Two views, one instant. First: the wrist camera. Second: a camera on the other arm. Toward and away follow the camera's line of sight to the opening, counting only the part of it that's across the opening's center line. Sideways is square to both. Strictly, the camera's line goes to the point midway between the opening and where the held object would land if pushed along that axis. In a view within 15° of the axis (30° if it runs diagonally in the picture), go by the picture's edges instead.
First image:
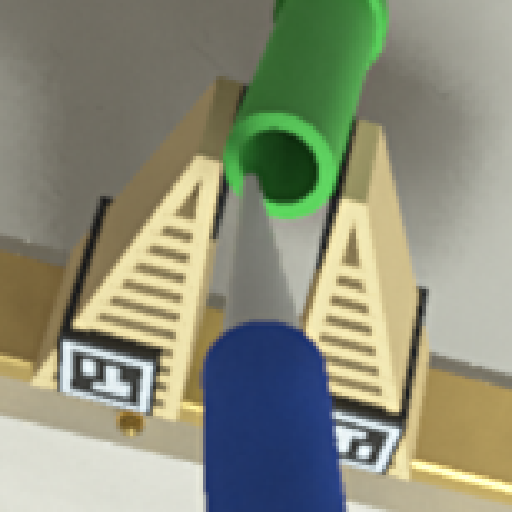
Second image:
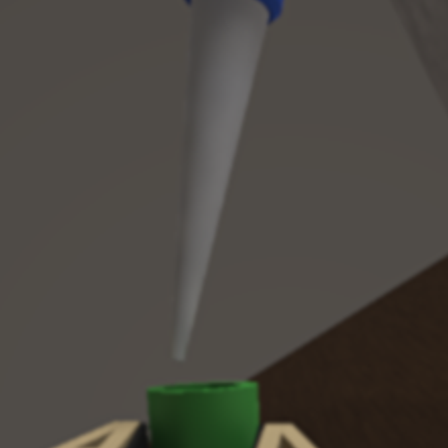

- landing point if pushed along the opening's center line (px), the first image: (255, 167)
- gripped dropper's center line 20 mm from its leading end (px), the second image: (197, 219)

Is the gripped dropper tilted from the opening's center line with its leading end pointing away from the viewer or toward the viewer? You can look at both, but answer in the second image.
toward

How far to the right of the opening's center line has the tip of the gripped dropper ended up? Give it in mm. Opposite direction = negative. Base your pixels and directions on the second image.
-3.4

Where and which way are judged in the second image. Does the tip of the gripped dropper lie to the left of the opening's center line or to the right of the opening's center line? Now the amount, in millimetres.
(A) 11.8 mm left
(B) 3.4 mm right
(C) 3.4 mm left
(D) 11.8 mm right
C
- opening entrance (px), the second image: (202, 386)
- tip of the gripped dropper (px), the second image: (176, 360)
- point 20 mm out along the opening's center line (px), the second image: (193, 244)

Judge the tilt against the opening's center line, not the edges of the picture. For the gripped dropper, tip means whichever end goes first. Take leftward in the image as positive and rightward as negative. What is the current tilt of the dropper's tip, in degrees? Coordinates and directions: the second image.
12.2°

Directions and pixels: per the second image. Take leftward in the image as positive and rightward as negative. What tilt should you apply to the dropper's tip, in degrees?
-12.2°
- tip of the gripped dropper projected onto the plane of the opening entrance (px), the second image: (178, 387)
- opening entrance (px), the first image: (279, 167)
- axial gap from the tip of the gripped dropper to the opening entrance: 4.0 mm
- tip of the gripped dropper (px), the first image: (250, 181)
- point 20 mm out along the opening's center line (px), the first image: (254, 240)
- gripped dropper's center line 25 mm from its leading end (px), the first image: (257, 268)

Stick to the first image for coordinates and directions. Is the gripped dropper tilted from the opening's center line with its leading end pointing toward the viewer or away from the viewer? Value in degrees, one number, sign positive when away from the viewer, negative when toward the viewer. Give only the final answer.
7.5

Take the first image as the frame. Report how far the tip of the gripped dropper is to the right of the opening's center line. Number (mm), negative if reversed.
-3.1

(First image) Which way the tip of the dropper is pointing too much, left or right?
It points too much to the left.

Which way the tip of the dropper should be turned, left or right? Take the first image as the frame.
It should be turned to the right.
